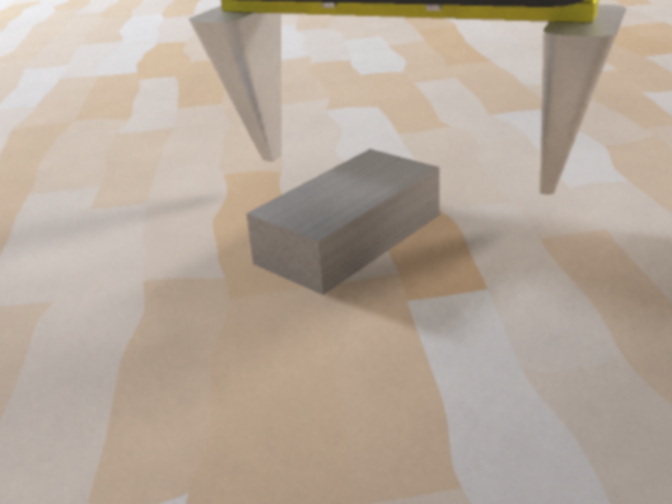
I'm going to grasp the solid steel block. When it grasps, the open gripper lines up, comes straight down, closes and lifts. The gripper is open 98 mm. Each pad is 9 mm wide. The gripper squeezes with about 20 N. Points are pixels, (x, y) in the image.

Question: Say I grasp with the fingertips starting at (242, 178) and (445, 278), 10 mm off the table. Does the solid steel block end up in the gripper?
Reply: Yes
